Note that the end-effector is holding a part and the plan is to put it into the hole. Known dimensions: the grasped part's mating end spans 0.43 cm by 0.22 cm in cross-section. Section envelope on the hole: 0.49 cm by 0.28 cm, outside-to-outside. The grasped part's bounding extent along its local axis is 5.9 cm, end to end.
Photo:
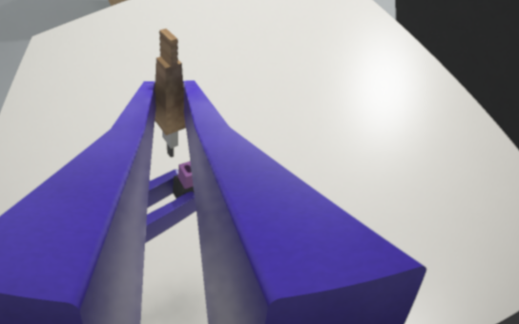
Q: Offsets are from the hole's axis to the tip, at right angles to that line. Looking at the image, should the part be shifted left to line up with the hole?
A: No
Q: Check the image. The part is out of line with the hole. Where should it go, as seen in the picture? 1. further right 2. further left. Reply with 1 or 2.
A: 1
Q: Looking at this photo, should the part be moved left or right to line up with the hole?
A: It should be moved right.
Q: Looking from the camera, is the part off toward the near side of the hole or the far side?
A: Near side
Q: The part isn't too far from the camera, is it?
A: No, it isn't.
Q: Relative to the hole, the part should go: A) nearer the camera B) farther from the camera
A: B
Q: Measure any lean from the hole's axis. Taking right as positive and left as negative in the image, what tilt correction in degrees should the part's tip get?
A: -3°
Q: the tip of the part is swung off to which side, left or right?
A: right
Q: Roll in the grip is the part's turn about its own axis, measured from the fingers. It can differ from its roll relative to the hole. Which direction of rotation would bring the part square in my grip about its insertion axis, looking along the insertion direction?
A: Clockwise
